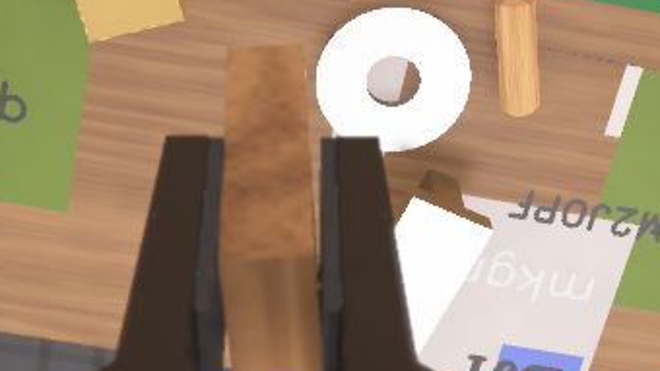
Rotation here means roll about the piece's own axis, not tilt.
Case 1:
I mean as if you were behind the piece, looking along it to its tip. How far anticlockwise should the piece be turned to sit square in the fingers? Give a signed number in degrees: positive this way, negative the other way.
-4
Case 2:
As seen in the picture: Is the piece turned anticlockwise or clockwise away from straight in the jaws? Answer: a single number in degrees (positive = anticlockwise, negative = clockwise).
+4
